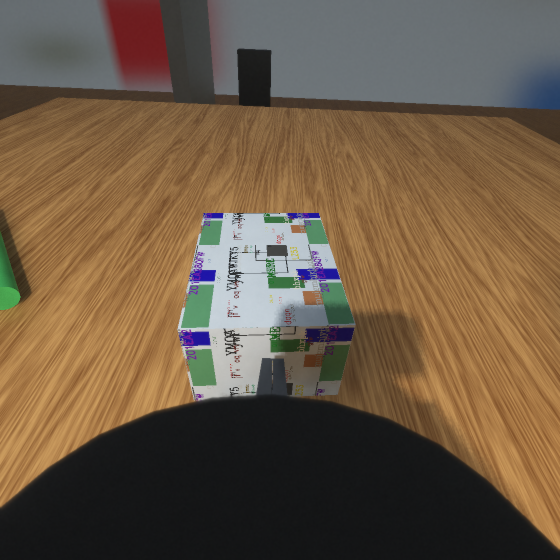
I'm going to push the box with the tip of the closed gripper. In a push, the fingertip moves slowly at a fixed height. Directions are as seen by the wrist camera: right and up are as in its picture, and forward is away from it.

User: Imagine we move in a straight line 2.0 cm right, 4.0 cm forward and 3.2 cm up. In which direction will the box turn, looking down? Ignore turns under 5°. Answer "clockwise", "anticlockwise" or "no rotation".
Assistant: anticlockwise
